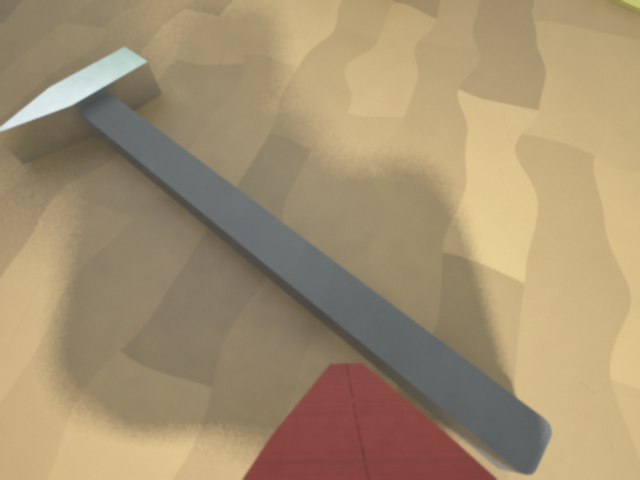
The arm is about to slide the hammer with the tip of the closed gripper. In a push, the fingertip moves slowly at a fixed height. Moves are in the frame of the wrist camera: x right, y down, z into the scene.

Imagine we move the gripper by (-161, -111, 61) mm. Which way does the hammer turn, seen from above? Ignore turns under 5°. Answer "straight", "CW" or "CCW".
CW

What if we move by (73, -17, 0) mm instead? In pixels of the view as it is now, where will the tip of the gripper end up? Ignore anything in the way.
(549, 325)

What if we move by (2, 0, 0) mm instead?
(351, 373)

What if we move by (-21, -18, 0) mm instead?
(286, 324)

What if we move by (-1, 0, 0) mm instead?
(344, 373)

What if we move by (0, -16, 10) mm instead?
(343, 321)
